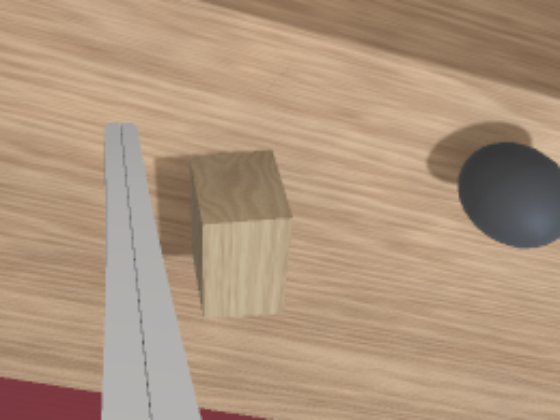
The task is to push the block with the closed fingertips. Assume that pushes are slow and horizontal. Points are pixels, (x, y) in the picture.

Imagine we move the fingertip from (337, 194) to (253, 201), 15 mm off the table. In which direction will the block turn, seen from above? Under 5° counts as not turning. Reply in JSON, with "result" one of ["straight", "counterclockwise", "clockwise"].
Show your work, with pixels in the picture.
In the picture, it goes mostly left.
The center of mass is at (237, 236). Projected to the push's height, it's at (235, 231).
The push's line passes above the center of mass.
Pushing left, above the center of mass, turns it counterclockwise.
Answer: {"result": "counterclockwise"}
